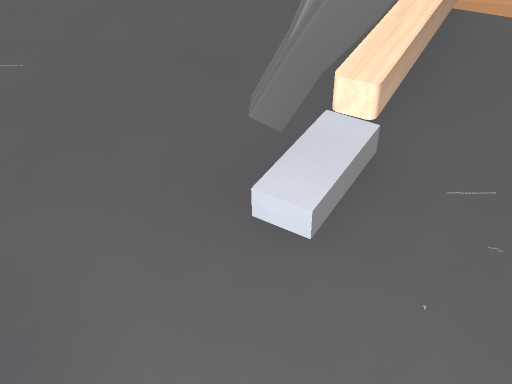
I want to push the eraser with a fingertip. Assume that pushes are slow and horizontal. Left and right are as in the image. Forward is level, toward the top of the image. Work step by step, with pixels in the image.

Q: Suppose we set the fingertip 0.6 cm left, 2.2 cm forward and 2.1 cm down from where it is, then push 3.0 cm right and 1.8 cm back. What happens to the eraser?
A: Center of mass: (319, 168)
Path: (251, 128) to (326, 152)
Looking along the push, its line passes 1.3 cm left of the center of mass.
Pushing on the left turns it clockwise.
Answer: It slides, and turns clockwise by about 35° (seen from above).
